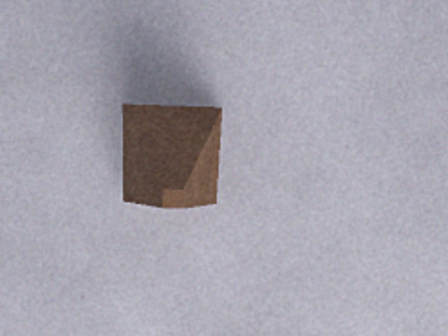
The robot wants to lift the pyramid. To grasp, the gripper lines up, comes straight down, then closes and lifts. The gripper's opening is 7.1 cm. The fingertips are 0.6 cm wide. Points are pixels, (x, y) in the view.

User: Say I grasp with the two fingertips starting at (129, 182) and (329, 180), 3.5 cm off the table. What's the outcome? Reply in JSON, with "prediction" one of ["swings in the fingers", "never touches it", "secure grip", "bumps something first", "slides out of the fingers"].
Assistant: {"prediction": "secure grip"}
